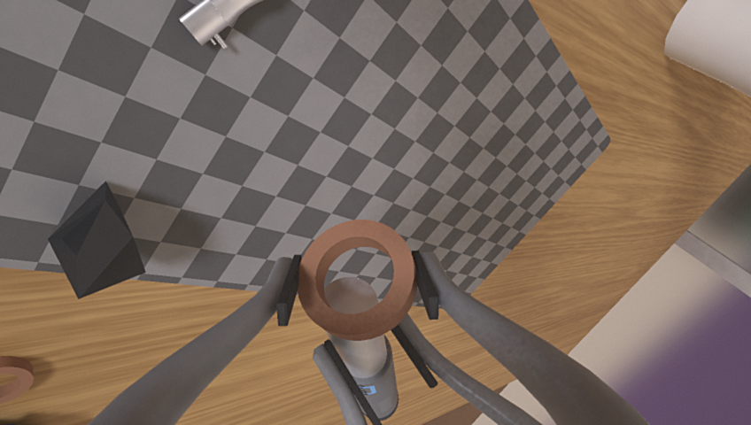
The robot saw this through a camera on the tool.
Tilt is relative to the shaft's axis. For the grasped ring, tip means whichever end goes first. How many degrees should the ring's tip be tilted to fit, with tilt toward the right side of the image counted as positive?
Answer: -10°
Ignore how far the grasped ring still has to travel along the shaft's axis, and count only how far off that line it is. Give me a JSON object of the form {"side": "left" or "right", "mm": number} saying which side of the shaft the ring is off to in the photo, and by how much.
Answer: {"side": "right", "mm": 6.0}
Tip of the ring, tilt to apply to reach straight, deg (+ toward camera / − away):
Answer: 3°
